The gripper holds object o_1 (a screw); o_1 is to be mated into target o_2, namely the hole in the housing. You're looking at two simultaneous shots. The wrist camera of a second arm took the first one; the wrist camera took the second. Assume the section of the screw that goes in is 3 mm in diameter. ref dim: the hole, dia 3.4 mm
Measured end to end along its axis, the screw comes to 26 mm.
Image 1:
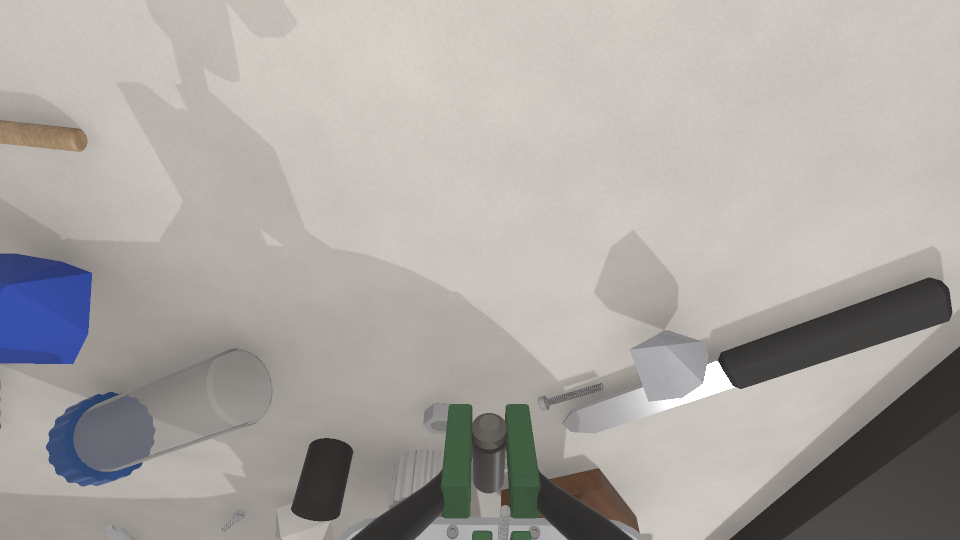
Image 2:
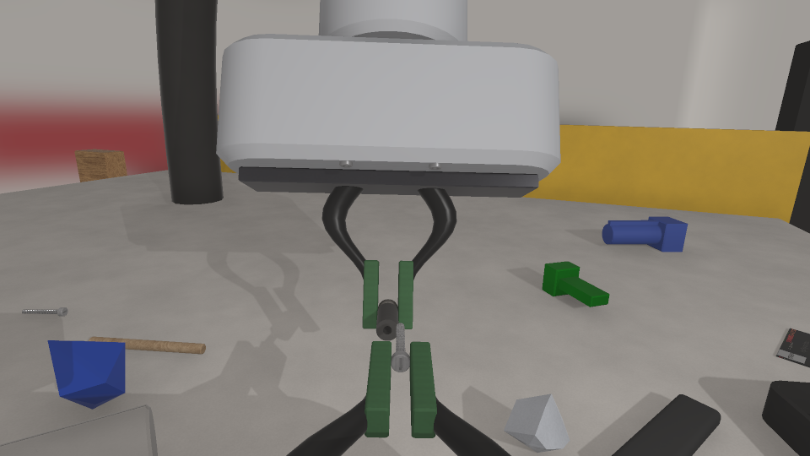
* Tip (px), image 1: (505, 510)
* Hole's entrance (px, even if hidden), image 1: (488, 478)
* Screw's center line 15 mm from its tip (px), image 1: (502, 536)
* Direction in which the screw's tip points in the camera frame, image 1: [0.02, -0.80, -0.60]
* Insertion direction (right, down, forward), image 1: [0.00, -0.81, -0.59]
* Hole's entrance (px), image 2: (387, 330)
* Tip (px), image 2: (400, 326)
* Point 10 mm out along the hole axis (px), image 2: (387, 342)
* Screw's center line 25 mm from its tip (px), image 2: (400, 361)
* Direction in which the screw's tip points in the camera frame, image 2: [-0.02, -0.18, 0.98]
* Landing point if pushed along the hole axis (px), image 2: (399, 318)
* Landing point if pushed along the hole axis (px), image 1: (506, 495)
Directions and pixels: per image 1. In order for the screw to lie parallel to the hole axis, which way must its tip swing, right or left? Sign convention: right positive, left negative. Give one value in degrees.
-1
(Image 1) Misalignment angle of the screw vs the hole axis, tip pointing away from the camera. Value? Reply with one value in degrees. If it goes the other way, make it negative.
-1
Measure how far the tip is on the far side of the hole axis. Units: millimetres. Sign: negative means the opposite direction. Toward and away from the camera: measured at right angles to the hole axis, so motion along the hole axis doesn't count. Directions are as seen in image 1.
-4.4
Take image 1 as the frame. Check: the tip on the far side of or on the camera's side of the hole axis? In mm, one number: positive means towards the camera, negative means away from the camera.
4.4
